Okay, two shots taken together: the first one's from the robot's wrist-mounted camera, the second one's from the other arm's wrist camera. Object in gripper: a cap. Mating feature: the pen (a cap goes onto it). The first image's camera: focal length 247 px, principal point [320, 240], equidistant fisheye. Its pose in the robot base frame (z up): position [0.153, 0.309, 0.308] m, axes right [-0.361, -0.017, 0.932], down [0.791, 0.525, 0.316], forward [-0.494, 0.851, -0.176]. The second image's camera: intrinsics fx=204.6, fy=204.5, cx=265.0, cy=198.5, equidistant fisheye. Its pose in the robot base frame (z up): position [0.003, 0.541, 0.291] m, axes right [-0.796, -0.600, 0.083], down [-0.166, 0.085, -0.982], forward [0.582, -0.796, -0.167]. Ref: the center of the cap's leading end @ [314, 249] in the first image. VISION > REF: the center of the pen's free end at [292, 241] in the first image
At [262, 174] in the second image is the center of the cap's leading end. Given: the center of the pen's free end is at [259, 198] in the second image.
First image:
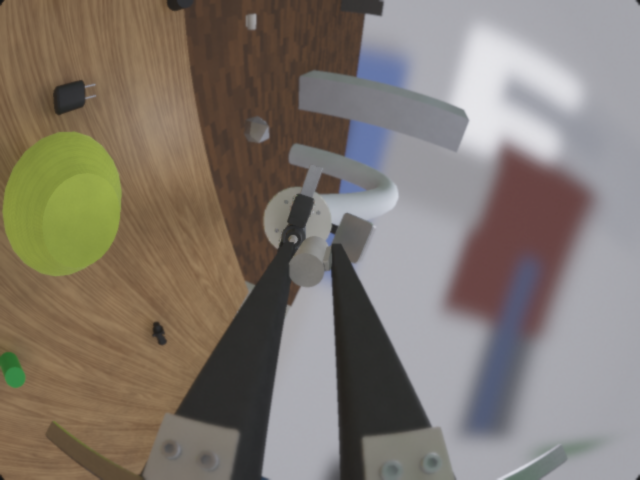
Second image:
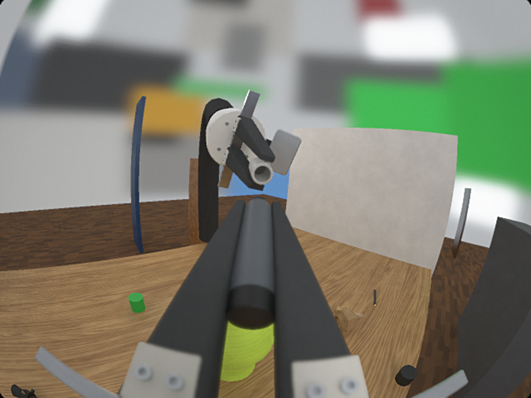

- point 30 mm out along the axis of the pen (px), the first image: [289, 251]
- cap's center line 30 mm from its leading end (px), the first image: [306, 269]
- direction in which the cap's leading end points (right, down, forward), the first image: [0.10, -0.25, 0.96]
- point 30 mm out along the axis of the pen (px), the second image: [260, 182]
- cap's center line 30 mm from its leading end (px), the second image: [258, 166]
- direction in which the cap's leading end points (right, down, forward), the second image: [0.14, 0.33, -0.94]
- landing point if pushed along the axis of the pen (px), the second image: [262, 180]
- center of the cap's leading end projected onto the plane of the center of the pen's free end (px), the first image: [314, 245]
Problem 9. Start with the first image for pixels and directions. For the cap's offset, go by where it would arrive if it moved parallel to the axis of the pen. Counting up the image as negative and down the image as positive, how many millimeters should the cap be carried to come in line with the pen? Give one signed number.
-2.9 mm
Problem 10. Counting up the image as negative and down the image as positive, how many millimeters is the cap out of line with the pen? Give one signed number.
+2.9 mm
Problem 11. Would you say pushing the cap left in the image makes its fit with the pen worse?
No
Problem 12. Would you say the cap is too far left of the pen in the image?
No
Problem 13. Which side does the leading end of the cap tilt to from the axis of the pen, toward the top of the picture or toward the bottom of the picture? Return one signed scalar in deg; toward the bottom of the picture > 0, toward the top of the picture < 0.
-5
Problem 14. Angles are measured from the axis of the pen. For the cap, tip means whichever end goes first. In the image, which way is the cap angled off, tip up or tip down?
Tip up
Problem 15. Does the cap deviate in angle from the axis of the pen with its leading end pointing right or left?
right
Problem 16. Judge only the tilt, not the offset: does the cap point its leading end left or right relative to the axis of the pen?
right
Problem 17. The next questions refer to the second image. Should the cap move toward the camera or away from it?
away
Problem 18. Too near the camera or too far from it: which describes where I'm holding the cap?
Too near the camera.
